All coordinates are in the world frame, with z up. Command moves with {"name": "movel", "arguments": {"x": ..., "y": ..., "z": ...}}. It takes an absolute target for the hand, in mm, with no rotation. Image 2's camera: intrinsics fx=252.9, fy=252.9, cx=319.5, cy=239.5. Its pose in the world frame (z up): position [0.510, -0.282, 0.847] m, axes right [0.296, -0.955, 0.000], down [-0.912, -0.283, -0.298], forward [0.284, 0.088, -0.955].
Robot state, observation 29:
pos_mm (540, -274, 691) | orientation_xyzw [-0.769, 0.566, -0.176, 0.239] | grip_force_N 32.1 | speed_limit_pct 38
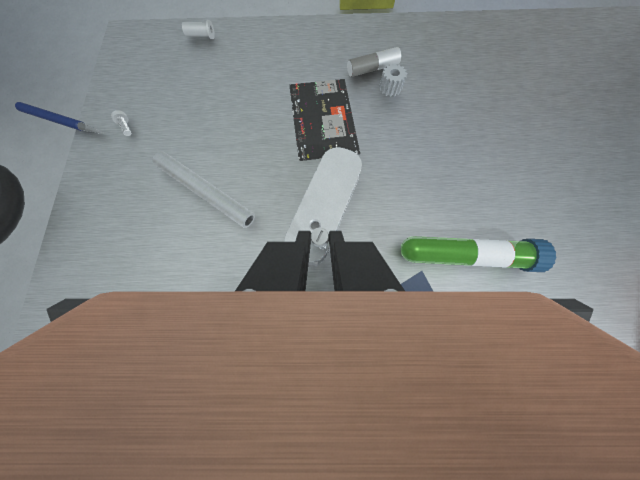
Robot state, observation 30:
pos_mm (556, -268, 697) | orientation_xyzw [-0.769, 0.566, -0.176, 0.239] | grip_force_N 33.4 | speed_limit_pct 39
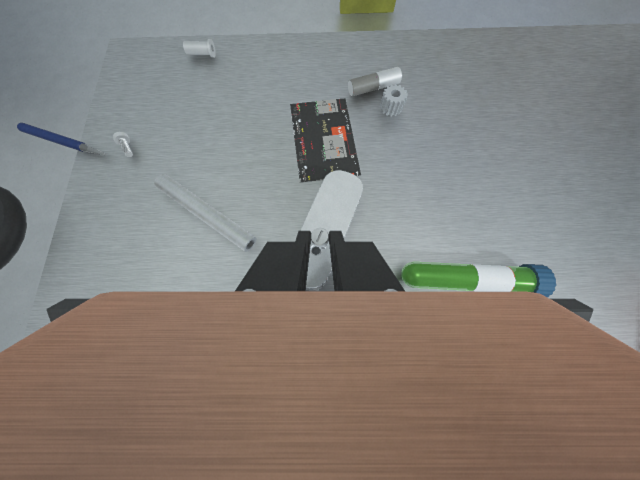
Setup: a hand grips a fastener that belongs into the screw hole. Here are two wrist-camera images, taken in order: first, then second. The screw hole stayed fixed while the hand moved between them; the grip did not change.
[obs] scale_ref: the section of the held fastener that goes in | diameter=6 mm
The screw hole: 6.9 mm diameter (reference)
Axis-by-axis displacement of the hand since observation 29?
(16, 6, 6)
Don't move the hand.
{"name": "movel", "arguments": {"x": 556, "y": -268, "z": 697}}
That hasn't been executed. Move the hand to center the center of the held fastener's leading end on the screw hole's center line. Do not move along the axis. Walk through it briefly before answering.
Now at (556, -268, 697)
Move by (-2, 4, 0)
x: 556 - 2 = 554
y: -268 + 4 = -264
z: 697 + 0 = 697
So: {"name": "movel", "arguments": {"x": 554, "y": -264, "z": 697}}
